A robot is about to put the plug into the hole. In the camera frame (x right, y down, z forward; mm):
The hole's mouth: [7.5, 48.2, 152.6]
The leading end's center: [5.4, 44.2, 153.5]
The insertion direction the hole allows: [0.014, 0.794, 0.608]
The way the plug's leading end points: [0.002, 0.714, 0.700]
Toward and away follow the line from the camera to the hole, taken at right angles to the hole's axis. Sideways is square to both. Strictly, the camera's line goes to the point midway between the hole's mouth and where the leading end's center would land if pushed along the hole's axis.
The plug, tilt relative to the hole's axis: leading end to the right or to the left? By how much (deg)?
left, 1°
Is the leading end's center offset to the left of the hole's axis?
yes
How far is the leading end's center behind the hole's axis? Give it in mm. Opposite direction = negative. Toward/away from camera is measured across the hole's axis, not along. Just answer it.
3.1
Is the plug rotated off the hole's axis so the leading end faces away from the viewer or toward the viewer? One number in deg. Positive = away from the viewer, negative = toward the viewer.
7
